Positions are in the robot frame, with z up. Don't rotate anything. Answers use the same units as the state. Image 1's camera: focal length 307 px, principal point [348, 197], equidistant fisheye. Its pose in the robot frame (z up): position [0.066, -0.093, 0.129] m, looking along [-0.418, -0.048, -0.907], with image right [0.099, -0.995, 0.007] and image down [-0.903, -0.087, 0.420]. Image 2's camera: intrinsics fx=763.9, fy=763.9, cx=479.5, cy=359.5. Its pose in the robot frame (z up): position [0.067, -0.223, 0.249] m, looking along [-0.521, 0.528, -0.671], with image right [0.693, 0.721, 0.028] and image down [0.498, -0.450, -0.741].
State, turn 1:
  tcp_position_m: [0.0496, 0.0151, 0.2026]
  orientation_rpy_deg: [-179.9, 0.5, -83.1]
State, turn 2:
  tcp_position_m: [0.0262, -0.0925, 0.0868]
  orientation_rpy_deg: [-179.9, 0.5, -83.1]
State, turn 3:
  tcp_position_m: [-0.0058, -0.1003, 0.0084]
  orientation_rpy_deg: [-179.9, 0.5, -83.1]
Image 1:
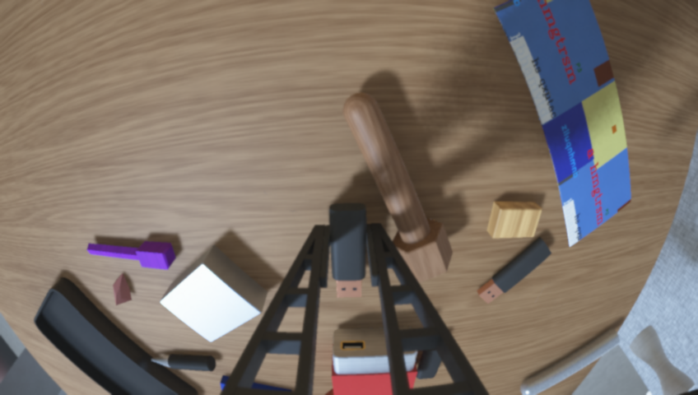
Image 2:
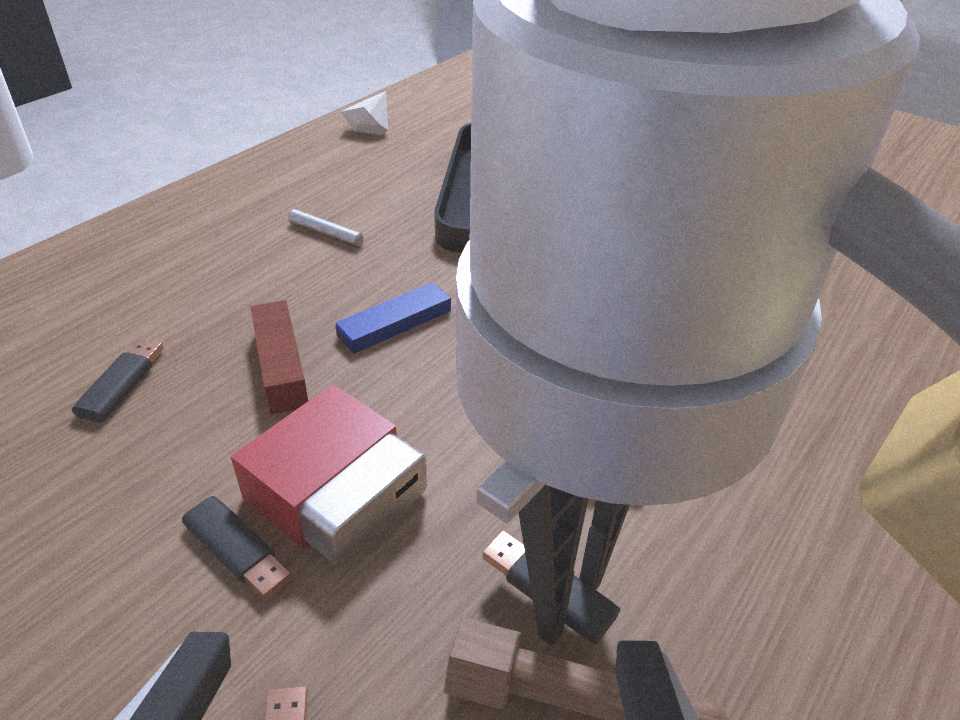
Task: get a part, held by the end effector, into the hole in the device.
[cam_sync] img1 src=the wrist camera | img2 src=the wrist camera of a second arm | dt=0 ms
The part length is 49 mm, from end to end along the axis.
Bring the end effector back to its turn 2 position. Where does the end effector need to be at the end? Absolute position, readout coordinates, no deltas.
[0.0262, -0.0925, 0.0868]
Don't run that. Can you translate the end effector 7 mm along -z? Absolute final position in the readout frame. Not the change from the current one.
[-0.0058, -0.1003, 0.0014]
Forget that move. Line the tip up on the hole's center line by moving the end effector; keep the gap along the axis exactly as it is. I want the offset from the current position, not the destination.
[0.0001, -0.0012, 0.0009]
